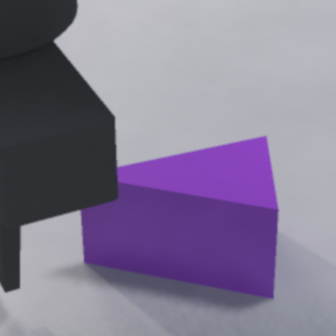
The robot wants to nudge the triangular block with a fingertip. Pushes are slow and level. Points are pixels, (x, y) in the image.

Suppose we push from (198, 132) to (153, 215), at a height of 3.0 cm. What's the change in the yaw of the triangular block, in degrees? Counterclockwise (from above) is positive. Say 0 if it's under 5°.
37
